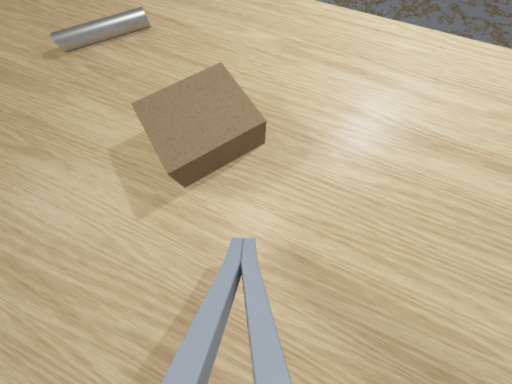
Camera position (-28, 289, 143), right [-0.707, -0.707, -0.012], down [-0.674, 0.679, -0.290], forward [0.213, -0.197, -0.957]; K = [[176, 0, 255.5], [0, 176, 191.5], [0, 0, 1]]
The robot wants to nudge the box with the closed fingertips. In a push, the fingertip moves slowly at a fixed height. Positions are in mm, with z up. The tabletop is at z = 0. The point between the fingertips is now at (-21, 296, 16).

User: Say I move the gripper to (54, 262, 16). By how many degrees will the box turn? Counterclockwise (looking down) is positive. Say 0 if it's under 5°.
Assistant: 0
